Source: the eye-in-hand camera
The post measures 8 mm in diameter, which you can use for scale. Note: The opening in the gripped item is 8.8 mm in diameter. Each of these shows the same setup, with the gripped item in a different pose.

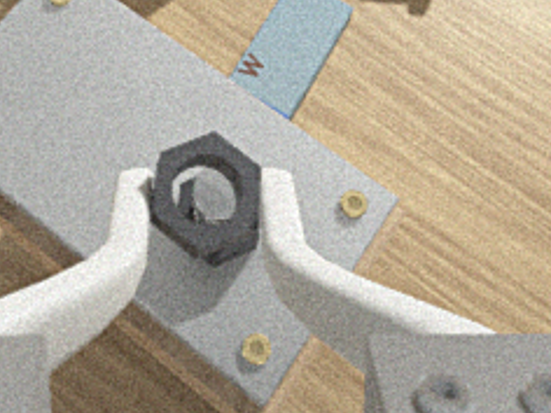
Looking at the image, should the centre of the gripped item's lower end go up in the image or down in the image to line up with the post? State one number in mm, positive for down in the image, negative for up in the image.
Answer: -3
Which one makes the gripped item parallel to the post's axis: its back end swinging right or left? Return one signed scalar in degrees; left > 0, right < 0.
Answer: 7
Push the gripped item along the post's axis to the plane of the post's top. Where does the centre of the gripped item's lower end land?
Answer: (202, 215)

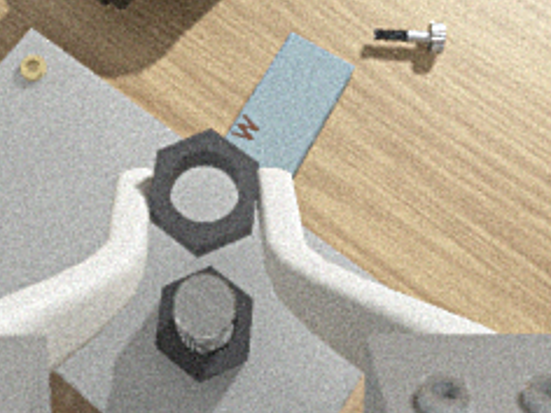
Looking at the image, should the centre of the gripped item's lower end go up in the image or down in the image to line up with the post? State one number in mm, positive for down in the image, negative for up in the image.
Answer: 13
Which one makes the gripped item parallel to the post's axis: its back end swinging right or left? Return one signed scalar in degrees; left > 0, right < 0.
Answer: 0
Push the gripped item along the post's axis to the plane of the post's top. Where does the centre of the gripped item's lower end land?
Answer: (204, 202)

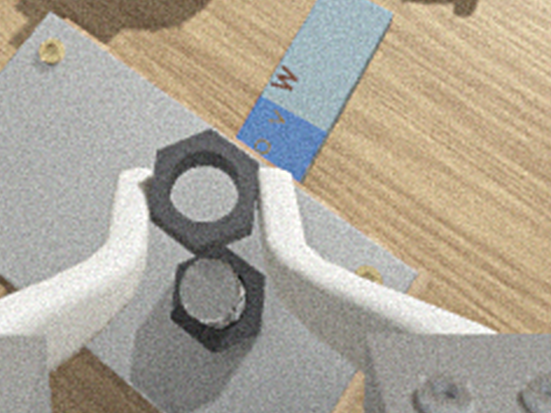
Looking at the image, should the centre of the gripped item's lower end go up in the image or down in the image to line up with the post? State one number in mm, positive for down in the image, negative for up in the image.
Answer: 11
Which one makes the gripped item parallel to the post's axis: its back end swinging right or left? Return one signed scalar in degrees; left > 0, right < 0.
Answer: 5
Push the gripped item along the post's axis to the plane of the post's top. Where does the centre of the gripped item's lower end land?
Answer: (207, 205)
